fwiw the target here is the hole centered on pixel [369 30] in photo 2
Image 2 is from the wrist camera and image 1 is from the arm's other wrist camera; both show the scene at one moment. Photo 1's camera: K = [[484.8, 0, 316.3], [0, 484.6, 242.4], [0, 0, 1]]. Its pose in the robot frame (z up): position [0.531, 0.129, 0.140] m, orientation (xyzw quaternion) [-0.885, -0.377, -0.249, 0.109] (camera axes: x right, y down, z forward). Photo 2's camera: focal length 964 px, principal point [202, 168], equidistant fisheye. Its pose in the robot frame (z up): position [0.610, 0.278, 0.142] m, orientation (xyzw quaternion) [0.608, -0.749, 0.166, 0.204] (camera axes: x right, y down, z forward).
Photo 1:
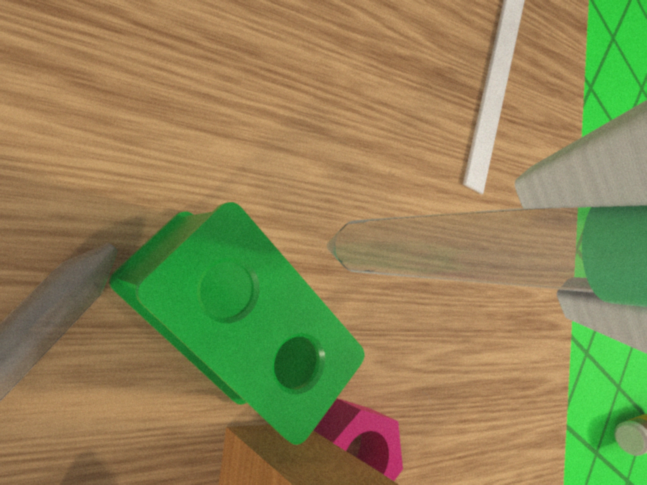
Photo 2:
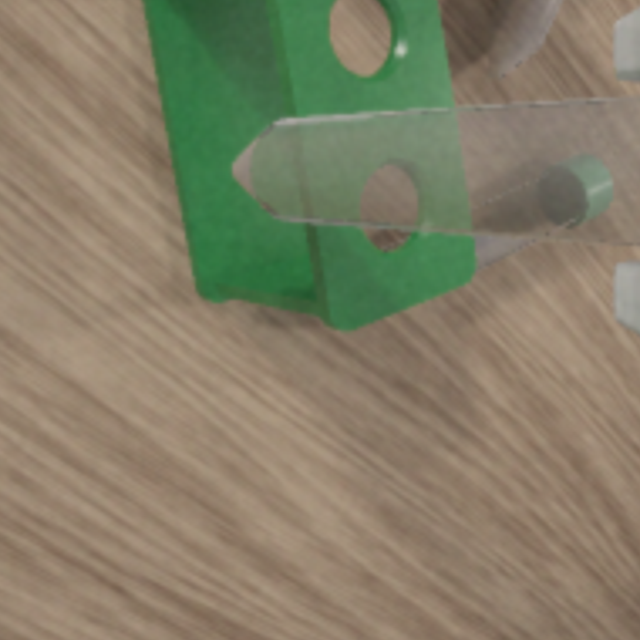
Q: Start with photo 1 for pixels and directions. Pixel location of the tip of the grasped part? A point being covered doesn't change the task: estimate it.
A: [331, 246]

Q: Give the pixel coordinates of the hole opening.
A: [299, 363]

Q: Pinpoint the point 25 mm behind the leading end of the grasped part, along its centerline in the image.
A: [379, 246]

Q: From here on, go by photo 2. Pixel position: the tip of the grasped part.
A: [241, 169]

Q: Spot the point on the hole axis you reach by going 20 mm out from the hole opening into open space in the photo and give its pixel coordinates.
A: [443, 17]

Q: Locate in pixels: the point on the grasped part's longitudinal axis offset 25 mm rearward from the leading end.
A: [335, 170]

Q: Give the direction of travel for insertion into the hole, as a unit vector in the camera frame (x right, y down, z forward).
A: [-0.51, 0.00, 0.86]

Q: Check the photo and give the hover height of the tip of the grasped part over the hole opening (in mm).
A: 1.7

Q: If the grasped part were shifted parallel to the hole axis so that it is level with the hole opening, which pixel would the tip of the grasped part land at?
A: [236, 169]

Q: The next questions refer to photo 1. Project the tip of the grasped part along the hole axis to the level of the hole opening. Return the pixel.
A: [329, 246]

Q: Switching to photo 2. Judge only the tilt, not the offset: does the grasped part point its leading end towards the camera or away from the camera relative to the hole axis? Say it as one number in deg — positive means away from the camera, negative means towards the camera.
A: 0

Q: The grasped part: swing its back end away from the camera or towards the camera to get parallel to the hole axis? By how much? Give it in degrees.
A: 0°

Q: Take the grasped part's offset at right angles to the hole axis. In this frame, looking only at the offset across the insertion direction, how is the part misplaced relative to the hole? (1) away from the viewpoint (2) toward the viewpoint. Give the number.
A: 2
